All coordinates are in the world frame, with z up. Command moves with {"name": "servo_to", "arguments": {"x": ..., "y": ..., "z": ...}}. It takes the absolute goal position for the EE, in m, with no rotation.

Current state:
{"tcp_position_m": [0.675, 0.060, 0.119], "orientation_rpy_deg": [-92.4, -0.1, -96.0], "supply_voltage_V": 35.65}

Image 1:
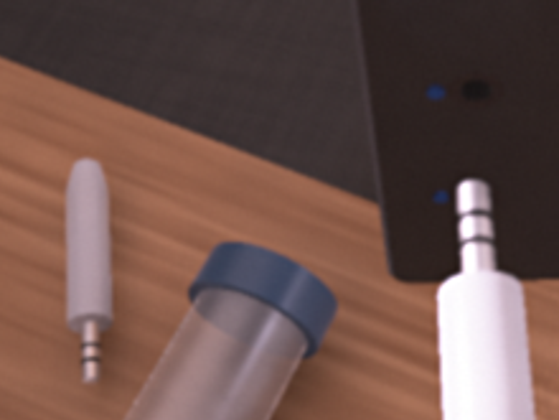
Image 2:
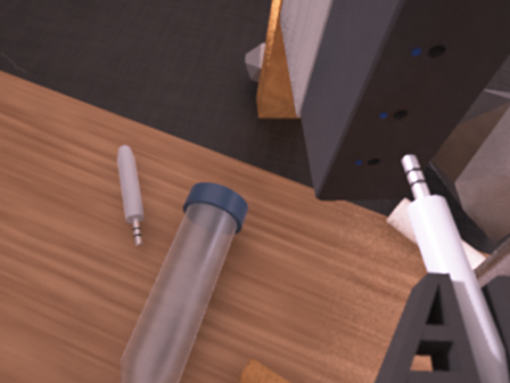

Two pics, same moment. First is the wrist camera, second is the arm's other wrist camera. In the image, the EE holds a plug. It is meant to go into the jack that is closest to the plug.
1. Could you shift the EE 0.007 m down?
{"name": "servo_to", "arguments": {"x": 0.675, "y": 0.060, "z": 0.112}}
